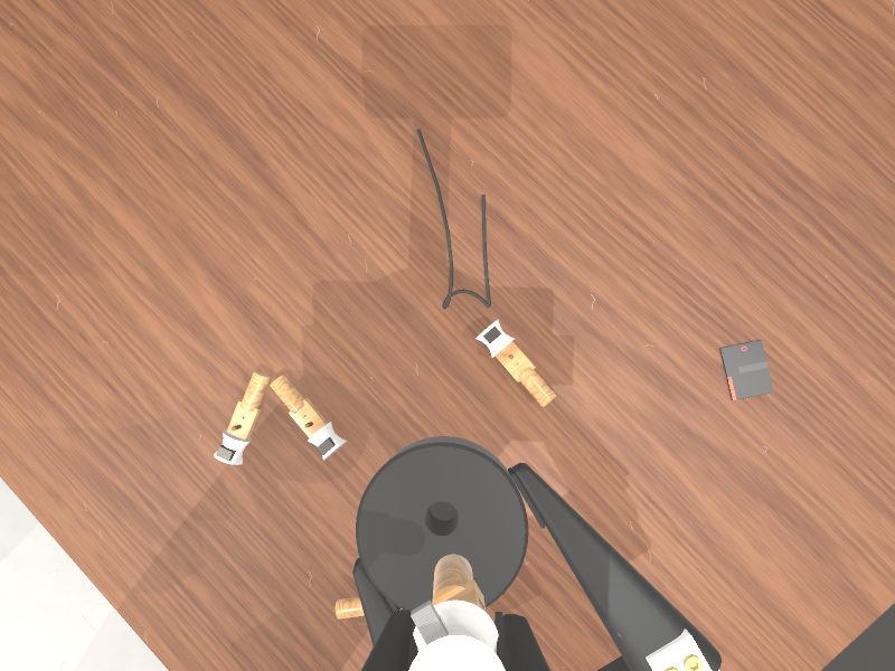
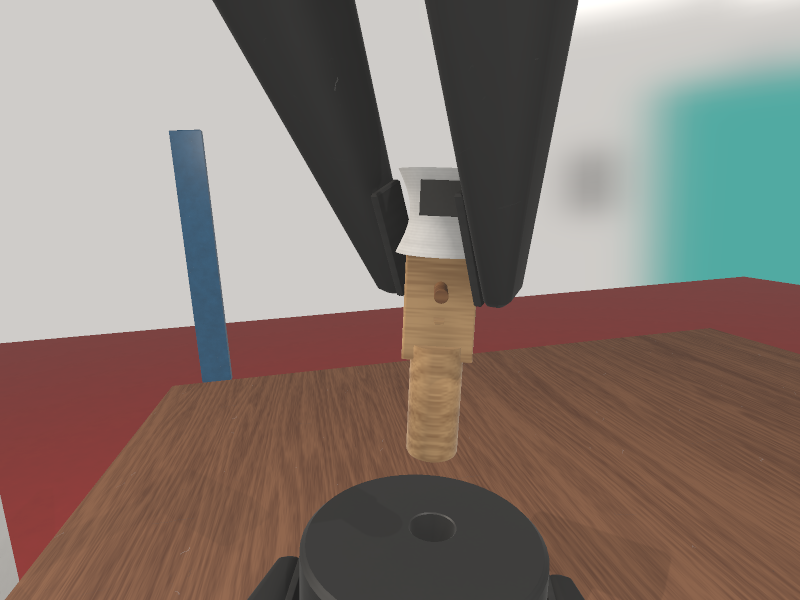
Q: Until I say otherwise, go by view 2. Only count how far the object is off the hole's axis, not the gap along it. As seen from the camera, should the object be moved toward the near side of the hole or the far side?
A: far

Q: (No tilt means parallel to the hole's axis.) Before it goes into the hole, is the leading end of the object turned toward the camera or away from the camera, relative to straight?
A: away

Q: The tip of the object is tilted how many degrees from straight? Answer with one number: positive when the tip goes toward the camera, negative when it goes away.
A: -2°

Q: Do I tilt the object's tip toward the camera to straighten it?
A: Yes.

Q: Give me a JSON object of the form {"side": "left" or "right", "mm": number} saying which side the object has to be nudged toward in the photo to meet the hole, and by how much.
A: {"side": "right", "mm": 1}

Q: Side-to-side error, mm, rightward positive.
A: -1 mm
